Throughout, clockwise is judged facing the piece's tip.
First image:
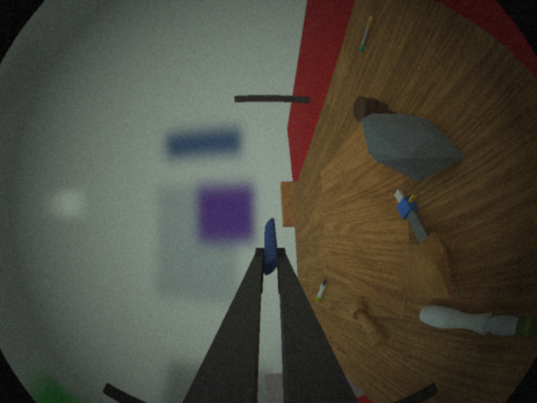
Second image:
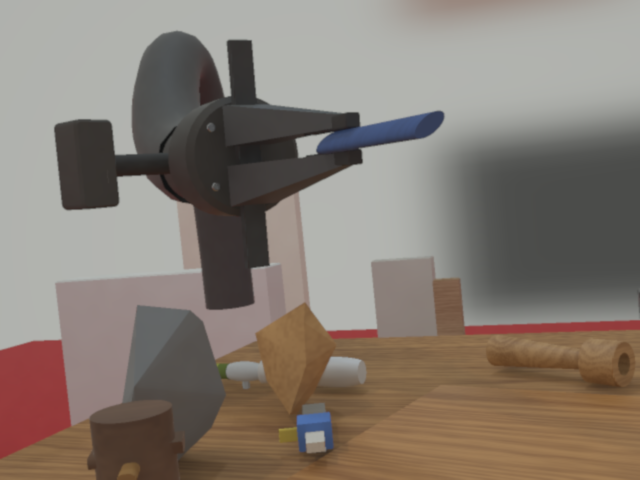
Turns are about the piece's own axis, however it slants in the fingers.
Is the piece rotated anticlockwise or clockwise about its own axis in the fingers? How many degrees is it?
anticlockwise, 29.5°
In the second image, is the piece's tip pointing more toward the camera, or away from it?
toward
